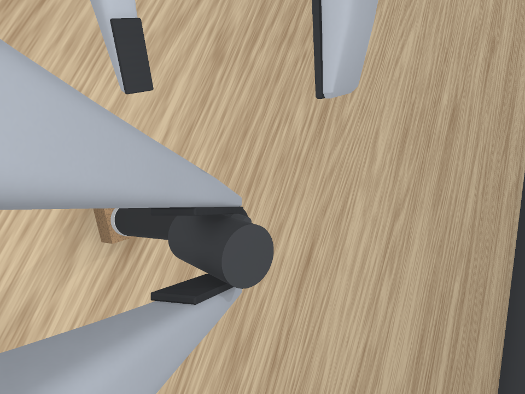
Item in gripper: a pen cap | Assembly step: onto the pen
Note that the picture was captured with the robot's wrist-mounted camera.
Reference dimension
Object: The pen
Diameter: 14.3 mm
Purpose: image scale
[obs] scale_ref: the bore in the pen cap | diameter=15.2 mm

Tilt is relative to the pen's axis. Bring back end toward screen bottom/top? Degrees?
Toward screen top, 9°

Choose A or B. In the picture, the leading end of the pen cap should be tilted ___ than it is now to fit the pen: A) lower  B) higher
A

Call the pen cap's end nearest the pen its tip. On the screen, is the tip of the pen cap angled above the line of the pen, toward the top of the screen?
Yes

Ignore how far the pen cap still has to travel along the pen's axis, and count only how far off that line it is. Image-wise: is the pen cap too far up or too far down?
Too far down

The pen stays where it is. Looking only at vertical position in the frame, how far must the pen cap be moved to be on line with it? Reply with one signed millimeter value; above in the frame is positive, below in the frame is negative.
+5.2 mm

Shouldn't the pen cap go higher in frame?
Yes

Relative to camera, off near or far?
Near

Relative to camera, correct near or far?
Far
